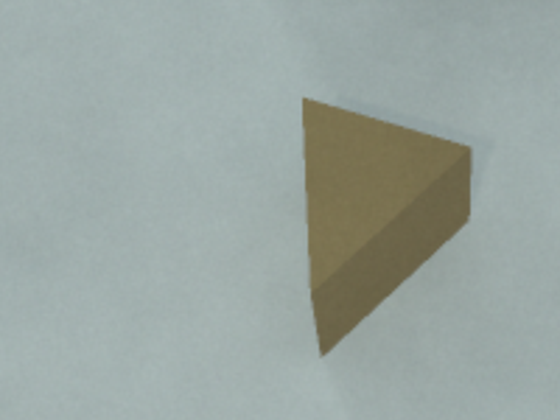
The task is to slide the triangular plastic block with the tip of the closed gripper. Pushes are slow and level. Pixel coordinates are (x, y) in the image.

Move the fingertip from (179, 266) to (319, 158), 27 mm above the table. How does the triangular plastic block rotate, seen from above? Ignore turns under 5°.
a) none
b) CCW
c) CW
c
